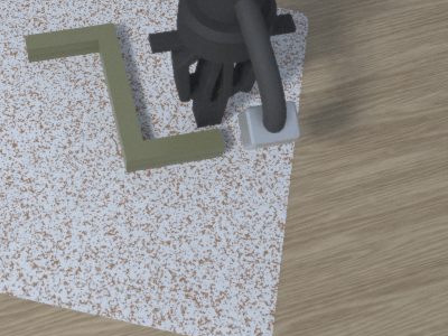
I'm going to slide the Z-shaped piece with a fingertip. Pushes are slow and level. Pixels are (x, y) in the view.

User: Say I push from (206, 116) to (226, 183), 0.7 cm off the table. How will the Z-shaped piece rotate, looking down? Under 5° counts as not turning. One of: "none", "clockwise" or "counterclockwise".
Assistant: clockwise
